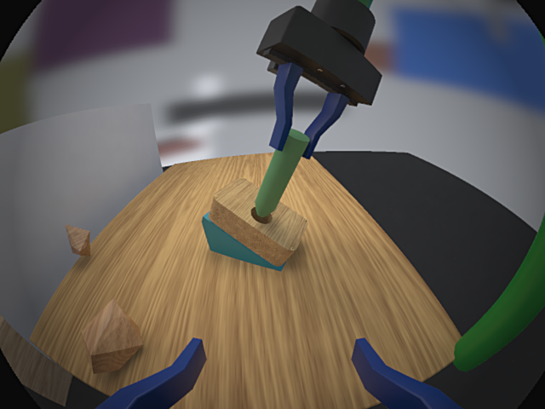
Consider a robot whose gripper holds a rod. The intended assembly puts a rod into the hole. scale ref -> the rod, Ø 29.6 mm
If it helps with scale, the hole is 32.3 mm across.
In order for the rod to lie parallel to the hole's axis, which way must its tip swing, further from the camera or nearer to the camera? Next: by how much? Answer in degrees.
3° nearer

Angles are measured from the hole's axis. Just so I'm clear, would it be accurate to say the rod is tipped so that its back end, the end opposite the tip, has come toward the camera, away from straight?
Yes

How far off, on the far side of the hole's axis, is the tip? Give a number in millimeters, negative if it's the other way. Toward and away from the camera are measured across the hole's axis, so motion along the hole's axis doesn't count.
2

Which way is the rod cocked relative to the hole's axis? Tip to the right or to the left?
Right

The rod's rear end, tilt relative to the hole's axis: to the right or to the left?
Left
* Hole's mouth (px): (261, 214)
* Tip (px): (261, 213)
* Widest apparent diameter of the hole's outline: 23 px
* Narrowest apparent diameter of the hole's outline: 15 px
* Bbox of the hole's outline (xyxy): [250, 206, 272, 223]
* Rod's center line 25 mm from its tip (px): (267, 200)
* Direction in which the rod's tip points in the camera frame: [-0.35, 0.70, 0.62]
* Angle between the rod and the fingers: 17°
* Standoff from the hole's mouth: 1 mm
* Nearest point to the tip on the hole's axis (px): (261, 214)
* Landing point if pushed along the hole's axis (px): (261, 213)
